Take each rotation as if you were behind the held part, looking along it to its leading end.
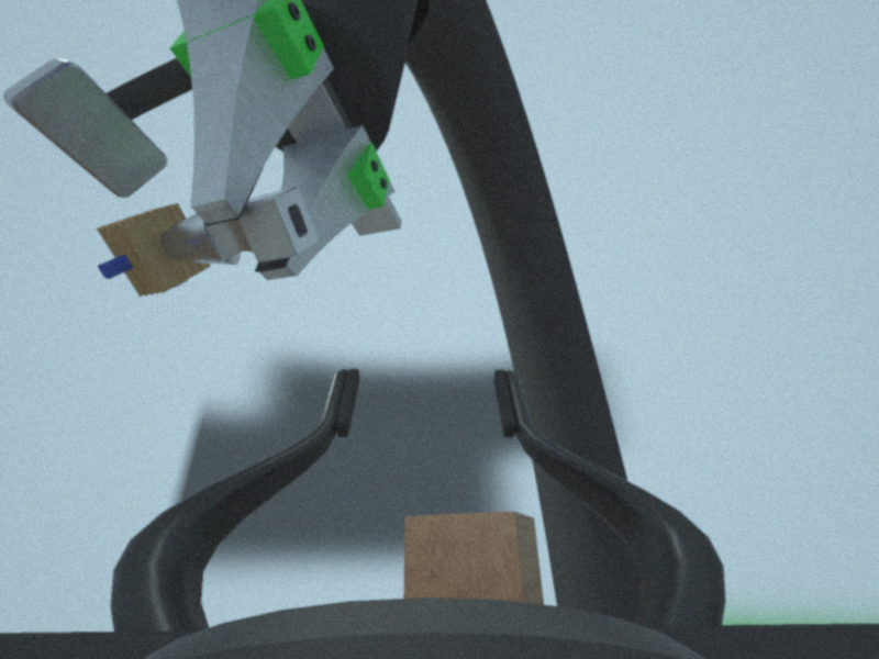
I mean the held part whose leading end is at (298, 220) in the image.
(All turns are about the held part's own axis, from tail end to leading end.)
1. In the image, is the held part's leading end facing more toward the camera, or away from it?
Toward

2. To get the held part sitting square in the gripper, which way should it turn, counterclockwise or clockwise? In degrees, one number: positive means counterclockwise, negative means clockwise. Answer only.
-28
